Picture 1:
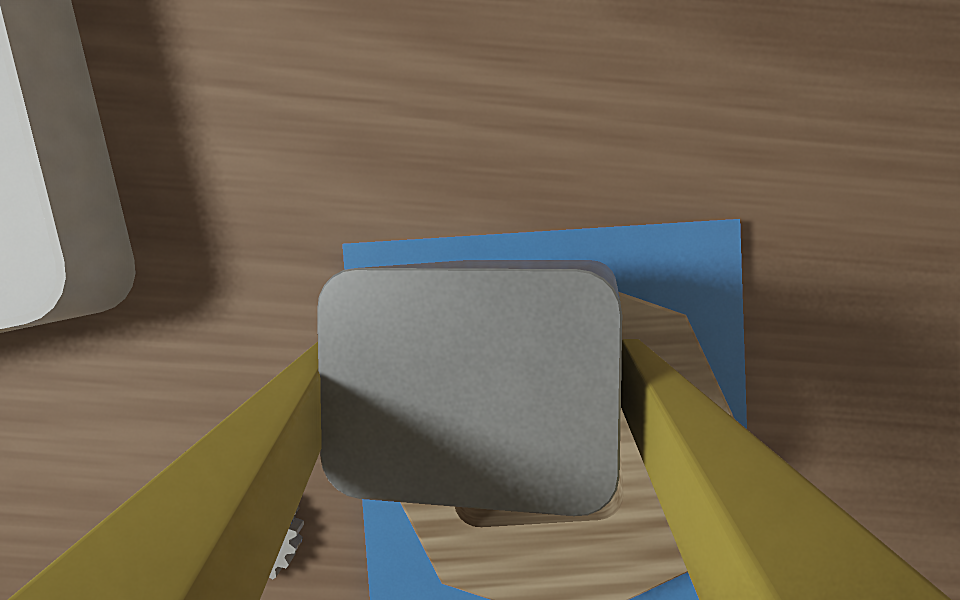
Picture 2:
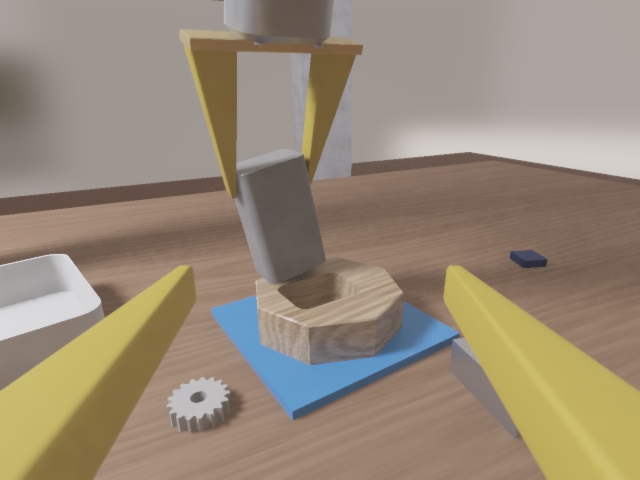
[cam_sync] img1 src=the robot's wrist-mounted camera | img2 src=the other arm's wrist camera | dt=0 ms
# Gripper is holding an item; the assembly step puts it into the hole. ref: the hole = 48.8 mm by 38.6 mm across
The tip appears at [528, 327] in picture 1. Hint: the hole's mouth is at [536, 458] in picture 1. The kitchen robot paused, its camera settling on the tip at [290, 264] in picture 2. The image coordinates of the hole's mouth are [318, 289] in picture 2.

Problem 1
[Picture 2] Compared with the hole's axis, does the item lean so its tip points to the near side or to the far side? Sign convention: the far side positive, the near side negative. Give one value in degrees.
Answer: 5
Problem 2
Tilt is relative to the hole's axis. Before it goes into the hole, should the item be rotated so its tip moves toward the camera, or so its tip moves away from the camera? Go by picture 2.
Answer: It should be rotated so its tip moves toward the camera.
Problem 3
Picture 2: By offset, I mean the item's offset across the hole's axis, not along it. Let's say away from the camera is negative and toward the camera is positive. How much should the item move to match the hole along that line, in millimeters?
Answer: +33.1 mm
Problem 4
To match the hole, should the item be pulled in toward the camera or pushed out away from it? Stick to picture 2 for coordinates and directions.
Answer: Pulled in
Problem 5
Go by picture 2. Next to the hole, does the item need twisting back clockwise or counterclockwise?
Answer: counterclockwise
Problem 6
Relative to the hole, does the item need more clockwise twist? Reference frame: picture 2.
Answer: No.
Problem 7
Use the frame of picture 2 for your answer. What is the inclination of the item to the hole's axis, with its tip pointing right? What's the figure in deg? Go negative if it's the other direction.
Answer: 10
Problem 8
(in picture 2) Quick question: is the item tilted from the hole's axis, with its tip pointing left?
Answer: no
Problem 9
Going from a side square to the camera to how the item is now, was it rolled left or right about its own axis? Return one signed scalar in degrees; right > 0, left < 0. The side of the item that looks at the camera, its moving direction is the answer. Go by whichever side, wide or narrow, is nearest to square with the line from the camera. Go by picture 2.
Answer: 19
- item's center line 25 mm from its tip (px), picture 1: [515, 339]
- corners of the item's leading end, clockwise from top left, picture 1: [445, 259], [616, 260], [614, 397], [445, 389]
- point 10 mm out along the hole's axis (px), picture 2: [318, 276]
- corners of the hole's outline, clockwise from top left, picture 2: [273, 288], [332, 271], [364, 290], [302, 311]
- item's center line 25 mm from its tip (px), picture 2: [283, 235]
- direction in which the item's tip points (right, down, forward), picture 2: [0.19, 0.88, 0.43]
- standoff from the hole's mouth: 4.8 mm
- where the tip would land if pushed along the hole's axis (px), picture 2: [291, 270]
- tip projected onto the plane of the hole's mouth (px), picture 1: [527, 325]
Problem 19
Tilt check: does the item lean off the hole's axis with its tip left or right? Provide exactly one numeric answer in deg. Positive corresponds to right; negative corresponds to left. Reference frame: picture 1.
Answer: 11
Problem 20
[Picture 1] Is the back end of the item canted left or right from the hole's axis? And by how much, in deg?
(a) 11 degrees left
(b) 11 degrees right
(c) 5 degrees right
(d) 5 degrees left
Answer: a
